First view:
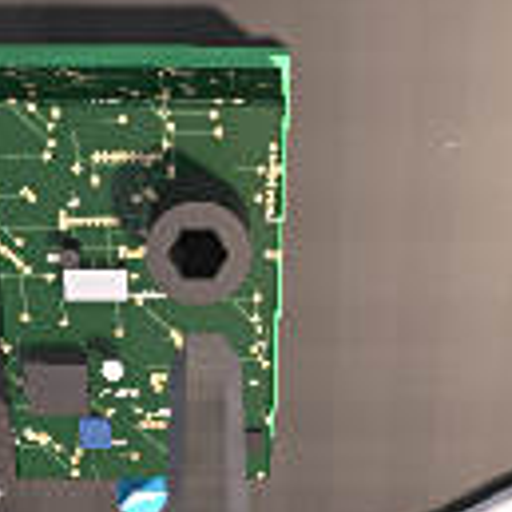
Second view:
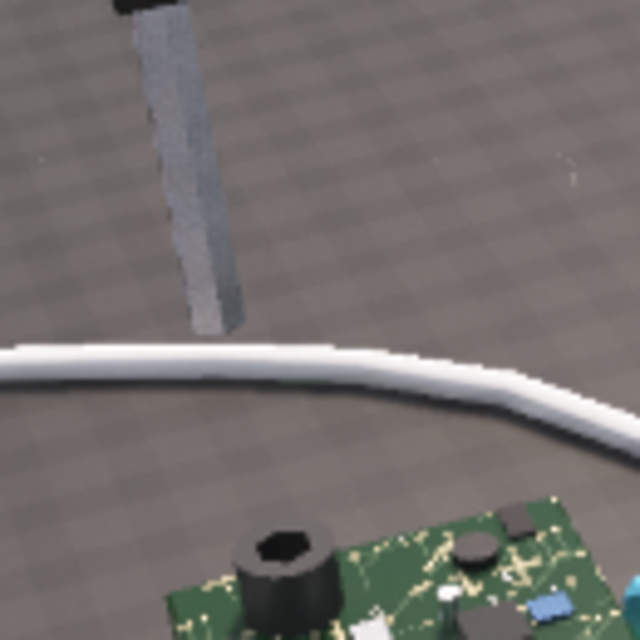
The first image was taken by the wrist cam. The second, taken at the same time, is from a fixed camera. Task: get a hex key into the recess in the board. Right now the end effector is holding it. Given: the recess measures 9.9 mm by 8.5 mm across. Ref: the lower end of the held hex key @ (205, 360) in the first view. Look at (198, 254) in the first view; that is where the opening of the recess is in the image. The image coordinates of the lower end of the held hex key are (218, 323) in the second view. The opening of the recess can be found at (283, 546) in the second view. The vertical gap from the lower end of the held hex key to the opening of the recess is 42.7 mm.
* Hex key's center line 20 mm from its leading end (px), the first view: (205, 438)
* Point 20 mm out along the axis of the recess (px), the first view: (197, 310)
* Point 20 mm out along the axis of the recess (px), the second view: (265, 443)
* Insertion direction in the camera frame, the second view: [0.12, 0.84, 0.53]
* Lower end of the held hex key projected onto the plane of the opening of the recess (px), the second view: (259, 548)
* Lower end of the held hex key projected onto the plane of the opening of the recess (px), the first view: (205, 230)
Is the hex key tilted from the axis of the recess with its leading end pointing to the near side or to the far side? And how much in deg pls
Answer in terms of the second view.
0.1° to the near side
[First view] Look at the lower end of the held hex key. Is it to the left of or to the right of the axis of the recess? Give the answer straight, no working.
Right
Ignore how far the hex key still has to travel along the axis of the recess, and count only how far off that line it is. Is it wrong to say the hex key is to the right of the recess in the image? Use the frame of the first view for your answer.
No
